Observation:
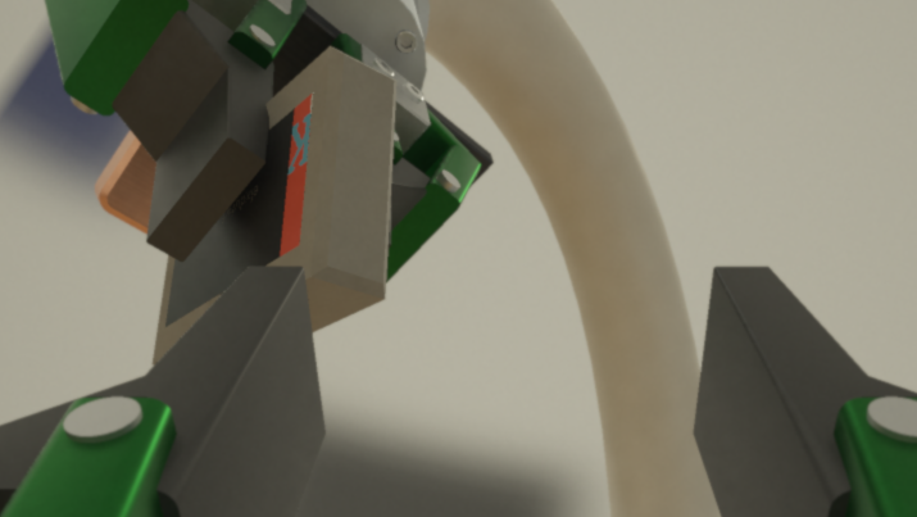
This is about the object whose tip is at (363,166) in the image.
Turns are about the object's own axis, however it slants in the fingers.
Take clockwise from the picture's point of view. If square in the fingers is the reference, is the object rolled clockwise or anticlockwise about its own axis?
Anticlockwise

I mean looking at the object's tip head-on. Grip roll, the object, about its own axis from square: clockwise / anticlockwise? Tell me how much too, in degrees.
Anticlockwise, 15°
